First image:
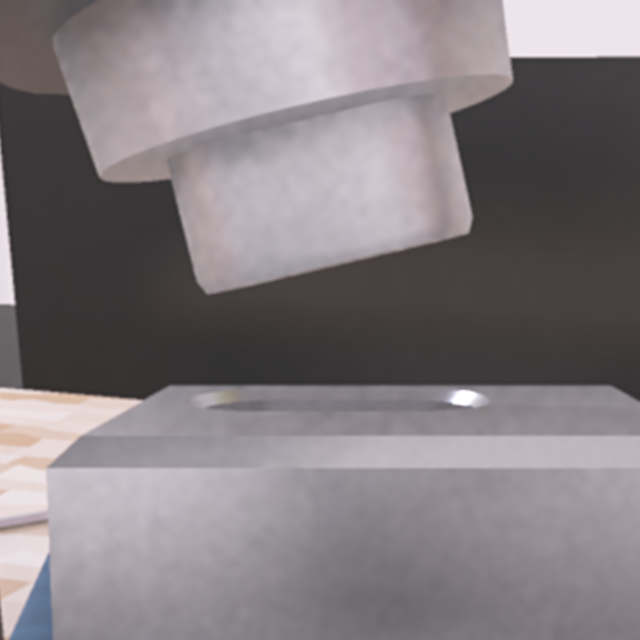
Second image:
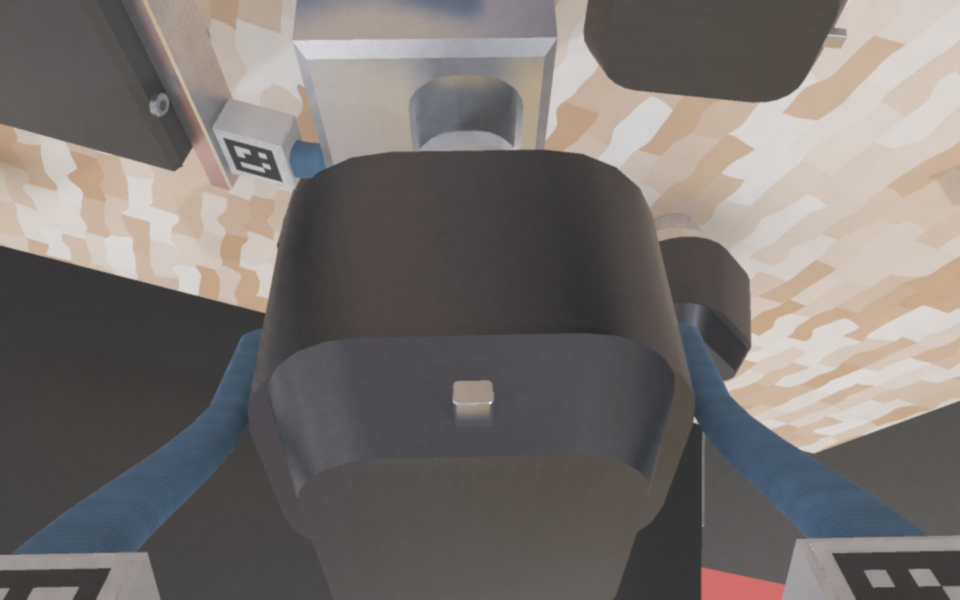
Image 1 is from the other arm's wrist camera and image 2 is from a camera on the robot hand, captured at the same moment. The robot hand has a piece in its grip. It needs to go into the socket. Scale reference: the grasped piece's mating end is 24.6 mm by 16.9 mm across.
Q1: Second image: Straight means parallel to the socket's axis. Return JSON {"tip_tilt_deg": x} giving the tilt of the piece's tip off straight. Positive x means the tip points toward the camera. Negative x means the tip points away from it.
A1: {"tip_tilt_deg": -13}
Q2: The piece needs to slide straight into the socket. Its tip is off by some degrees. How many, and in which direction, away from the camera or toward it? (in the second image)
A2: 13 degrees, away from the camera.
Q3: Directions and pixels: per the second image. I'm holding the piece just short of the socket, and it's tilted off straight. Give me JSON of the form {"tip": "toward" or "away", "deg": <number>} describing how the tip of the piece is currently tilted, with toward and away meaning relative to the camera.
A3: {"tip": "away", "deg": 13}
